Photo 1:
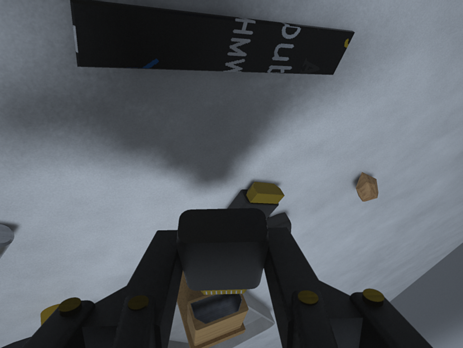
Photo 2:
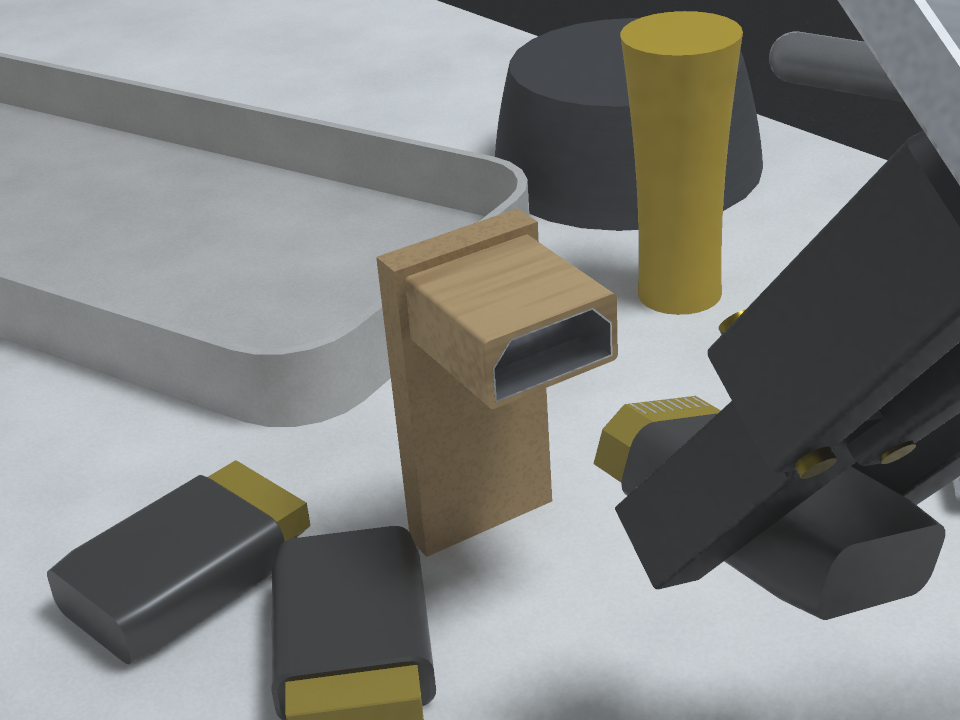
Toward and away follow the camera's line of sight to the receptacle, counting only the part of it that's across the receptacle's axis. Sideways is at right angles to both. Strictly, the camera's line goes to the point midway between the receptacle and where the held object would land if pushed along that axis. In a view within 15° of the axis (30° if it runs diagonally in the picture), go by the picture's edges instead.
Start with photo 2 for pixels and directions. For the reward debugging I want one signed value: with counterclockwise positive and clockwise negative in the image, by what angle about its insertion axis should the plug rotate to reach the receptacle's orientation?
20°

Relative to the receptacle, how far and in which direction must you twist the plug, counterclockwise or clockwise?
Twist it 20° counterclockwise.

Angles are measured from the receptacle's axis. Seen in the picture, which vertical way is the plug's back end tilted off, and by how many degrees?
Up, 5°

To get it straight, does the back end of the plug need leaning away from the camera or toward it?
Toward the camera

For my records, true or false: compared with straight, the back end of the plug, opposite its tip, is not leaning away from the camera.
False
